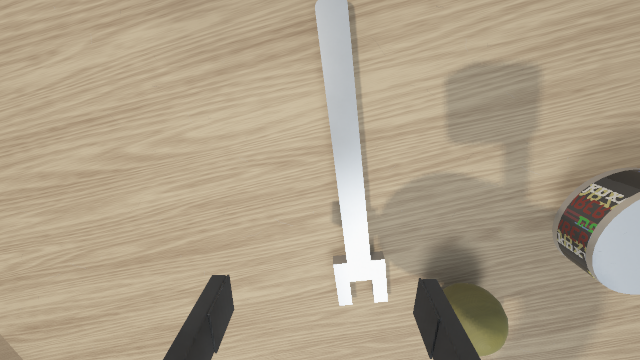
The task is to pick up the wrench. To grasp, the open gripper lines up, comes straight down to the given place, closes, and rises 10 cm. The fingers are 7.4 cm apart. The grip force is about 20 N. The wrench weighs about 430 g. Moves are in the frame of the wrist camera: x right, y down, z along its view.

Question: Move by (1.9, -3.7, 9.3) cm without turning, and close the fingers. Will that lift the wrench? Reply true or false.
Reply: true

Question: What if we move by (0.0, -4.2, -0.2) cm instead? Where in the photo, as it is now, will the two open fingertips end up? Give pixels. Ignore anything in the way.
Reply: (230, 188) and (417, 191)

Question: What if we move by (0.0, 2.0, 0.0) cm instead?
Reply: (232, 341) and (415, 346)
